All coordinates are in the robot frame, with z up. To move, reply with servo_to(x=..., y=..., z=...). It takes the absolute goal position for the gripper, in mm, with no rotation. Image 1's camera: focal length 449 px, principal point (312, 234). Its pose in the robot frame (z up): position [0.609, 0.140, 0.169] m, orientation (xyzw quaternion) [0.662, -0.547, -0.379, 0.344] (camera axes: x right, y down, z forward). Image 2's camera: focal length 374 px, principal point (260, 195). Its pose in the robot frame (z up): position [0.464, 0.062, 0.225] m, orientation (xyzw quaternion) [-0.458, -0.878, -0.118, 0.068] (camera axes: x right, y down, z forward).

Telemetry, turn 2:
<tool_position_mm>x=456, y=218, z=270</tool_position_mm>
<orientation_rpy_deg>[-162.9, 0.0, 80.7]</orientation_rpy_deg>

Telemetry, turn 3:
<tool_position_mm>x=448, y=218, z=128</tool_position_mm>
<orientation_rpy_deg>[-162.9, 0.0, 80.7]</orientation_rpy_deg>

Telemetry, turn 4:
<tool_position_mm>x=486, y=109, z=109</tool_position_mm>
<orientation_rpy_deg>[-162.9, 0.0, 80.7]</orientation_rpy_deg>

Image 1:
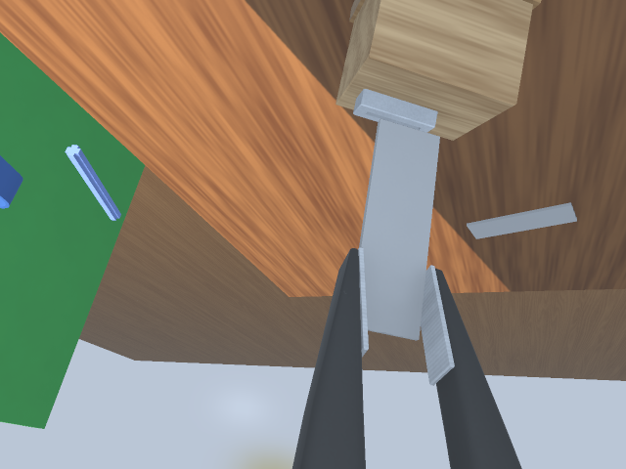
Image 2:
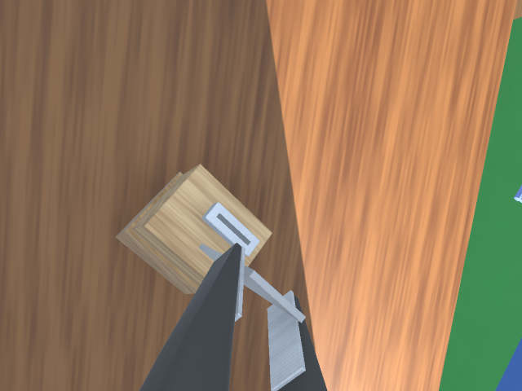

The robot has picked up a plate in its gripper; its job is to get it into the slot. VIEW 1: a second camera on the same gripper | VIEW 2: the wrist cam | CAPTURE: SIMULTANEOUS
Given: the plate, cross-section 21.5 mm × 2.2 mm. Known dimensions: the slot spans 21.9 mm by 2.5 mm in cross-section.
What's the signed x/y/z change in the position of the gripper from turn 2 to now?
x=30, y=-109, z=-161

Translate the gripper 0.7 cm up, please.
servo_to(x=486, y=109, z=116)
